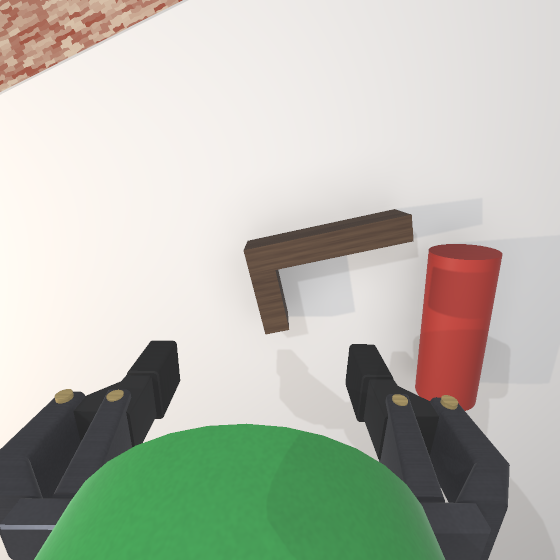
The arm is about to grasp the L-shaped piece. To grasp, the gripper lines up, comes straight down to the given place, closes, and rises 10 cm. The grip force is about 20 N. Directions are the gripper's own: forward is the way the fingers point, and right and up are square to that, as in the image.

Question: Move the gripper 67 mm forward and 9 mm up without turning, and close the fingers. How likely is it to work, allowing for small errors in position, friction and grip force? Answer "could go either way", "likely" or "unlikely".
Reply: could go either way

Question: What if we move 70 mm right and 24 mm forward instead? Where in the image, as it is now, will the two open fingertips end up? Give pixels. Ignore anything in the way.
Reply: [336, 336] and [477, 338]

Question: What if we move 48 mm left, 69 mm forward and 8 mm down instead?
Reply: [135, 308] and [246, 310]

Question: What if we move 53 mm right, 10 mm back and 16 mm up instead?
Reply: [311, 342] and [498, 345]

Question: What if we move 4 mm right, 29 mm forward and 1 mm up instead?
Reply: [203, 326] and [342, 329]
